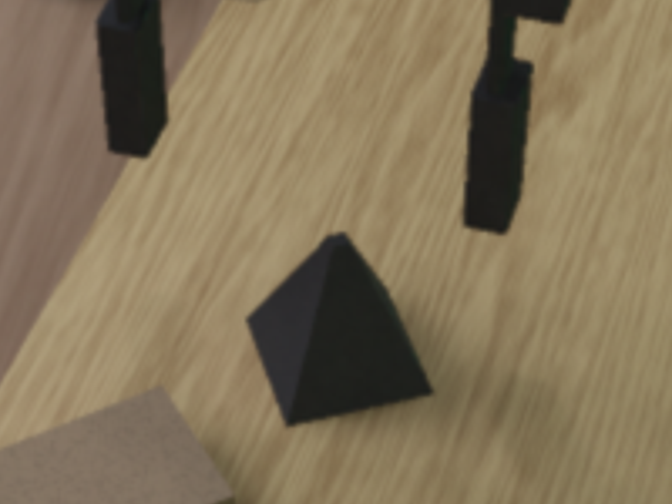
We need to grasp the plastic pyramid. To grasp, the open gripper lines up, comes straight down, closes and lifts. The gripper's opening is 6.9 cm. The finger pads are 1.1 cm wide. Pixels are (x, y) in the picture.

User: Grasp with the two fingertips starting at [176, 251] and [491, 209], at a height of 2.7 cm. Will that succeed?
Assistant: No.
